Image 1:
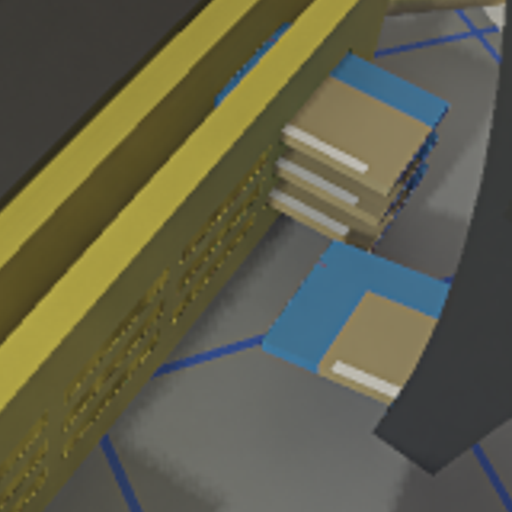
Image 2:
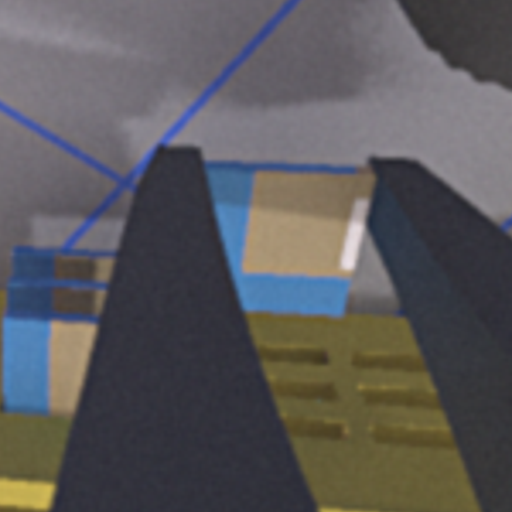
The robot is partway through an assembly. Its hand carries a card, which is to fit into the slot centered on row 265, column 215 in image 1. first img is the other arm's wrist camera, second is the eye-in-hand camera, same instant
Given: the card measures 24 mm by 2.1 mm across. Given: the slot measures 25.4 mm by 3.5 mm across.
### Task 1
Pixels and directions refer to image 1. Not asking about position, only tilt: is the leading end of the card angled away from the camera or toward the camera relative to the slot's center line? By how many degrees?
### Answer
Away, 7.5 deg

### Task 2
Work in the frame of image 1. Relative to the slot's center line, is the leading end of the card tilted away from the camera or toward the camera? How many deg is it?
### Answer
Away, 7.5 deg

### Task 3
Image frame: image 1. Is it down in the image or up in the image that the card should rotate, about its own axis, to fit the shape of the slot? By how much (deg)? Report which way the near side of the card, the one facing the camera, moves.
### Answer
0.0 deg

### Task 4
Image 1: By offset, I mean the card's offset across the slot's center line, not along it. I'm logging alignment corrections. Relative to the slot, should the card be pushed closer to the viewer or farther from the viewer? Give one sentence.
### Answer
It should be pushed farther from the viewer.

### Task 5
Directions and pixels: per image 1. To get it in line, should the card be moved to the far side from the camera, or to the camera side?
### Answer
To the far side from the camera, 3.8 mm.
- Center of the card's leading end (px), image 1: [298, 292]
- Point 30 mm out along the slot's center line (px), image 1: [379, 358]
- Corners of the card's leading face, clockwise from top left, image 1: [333, 238], [332, 248], [260, 349], [260, 340]
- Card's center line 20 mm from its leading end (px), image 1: [416, 340]
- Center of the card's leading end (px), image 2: [264, 306]
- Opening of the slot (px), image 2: [251, 351]
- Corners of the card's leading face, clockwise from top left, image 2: [188, 296], [339, 305], [341, 316], [189, 307]
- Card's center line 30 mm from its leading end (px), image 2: [285, 177]
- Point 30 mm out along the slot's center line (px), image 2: [267, 211]
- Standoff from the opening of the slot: 14.5 mm
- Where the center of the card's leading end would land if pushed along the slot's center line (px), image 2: [255, 372]
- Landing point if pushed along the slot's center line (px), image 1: [218, 247]
